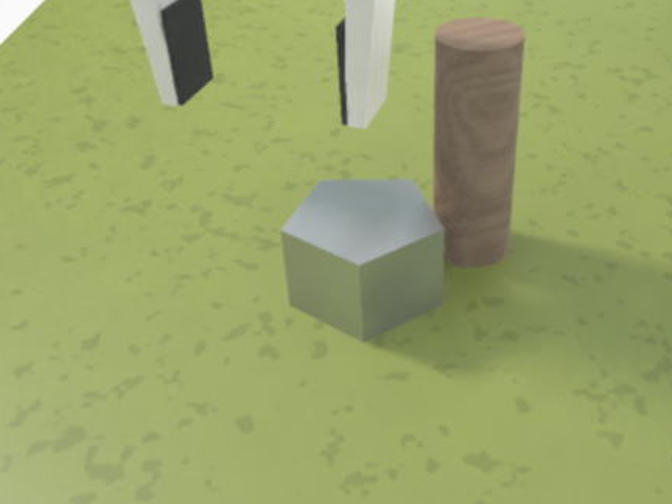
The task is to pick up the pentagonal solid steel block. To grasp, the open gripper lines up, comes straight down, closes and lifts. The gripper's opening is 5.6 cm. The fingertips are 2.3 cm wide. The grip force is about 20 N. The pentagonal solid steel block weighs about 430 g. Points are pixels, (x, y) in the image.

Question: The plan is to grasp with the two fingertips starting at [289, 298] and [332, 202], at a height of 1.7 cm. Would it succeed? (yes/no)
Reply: yes
